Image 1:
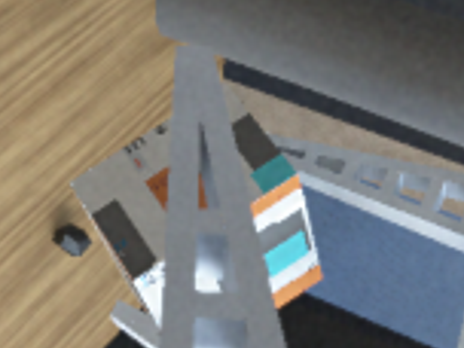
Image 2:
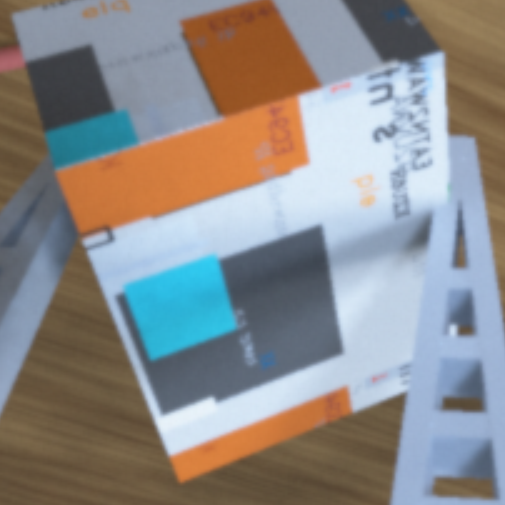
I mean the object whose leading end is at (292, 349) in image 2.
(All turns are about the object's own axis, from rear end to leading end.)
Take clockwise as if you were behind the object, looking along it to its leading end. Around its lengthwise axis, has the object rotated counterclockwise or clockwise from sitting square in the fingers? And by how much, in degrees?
Counterclockwise, 30°

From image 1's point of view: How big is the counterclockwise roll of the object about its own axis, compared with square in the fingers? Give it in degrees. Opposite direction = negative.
-30

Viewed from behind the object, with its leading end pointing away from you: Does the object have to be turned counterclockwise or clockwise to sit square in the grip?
Clockwise

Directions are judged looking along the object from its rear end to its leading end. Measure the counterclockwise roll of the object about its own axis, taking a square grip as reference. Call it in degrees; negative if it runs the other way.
30
